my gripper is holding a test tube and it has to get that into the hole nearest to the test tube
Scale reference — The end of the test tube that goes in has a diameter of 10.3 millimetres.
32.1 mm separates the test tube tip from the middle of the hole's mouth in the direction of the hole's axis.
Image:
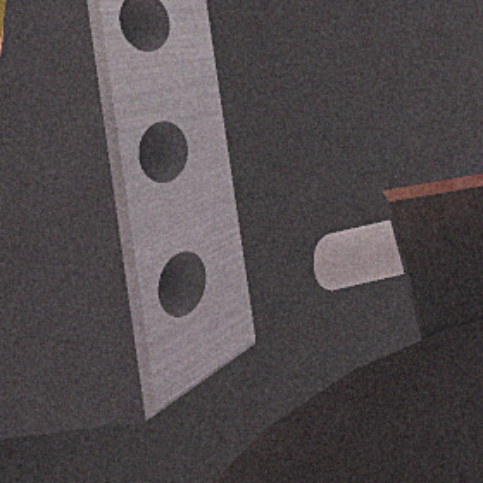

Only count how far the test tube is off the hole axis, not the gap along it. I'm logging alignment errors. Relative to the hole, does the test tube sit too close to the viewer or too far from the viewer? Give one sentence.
It sits too close to the viewer.

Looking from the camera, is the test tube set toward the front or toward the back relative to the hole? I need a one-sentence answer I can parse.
It is set toward the front.

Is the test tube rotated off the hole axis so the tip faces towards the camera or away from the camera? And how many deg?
Towards, 5°

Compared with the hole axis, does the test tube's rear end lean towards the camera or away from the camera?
Away

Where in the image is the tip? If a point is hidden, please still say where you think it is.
(326, 262)

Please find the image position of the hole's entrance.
(183, 283)

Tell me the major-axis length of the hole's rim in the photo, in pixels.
67 px

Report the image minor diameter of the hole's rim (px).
46 px

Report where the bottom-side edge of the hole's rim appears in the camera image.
(181, 316)

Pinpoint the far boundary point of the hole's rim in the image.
(206, 280)

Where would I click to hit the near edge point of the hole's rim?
(158, 287)

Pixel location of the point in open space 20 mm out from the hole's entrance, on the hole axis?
(276, 270)

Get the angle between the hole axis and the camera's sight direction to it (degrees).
50°

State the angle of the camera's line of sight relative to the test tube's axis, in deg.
63°

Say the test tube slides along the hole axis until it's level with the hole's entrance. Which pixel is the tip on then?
(172, 284)
